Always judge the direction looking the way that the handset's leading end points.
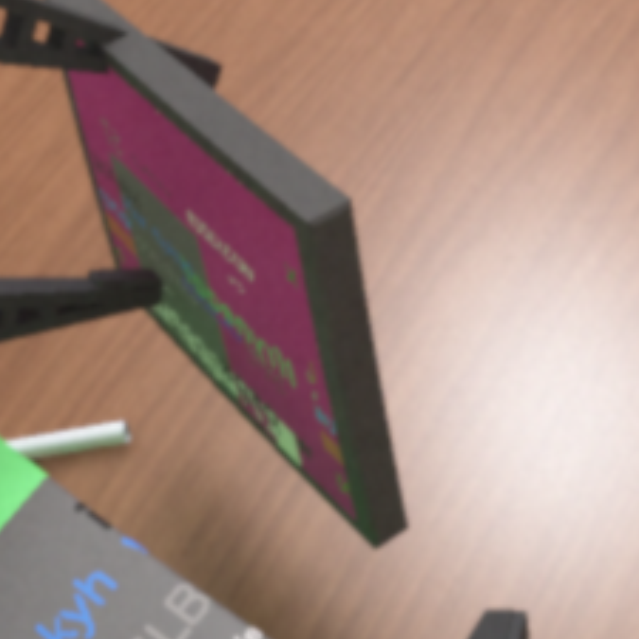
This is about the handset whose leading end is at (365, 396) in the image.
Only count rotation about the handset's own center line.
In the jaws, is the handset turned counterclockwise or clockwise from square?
Clockwise
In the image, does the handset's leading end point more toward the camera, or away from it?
Toward
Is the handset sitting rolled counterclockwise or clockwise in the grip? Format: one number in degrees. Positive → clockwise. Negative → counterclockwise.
30.9
